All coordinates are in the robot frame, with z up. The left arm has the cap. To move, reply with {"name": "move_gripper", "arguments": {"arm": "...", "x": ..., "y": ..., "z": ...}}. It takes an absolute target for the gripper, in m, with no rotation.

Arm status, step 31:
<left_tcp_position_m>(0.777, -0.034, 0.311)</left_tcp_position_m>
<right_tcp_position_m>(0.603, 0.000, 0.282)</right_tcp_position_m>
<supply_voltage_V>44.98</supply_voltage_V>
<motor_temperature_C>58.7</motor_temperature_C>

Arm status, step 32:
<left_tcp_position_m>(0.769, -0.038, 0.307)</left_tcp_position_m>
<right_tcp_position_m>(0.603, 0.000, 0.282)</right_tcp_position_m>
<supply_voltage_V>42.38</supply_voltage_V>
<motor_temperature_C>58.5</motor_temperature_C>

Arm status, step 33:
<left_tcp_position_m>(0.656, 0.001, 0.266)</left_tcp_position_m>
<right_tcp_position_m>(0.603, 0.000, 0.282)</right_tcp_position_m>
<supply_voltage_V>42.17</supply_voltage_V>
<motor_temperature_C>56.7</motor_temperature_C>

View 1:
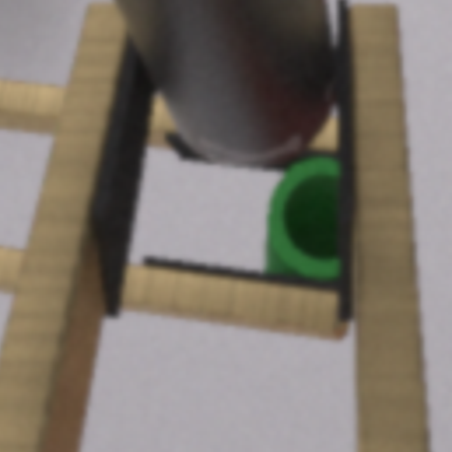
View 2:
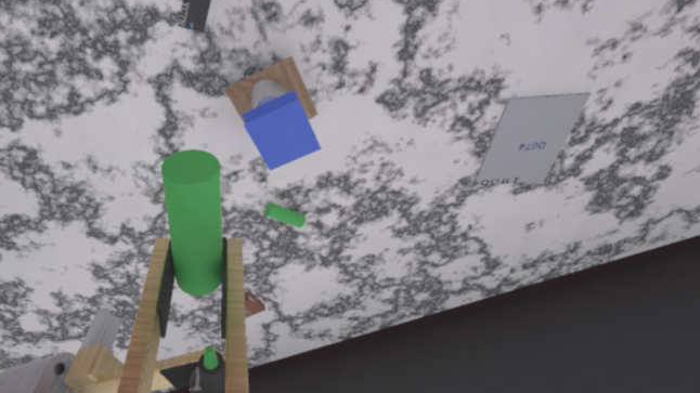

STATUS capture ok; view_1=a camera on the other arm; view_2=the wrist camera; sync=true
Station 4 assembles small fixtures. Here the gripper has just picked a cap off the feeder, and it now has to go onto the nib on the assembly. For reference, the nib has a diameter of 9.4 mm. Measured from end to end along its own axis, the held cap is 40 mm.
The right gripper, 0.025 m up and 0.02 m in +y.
{"name": "move_gripper", "arguments": {"arm": "right", "x": 0.603, "y": 0.020, "z": 0.307}}
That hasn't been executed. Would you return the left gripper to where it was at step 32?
{"name": "move_gripper", "arguments": {"arm": "left", "x": 0.769, "y": -0.038, "z": 0.307}}
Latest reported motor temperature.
56.7 C
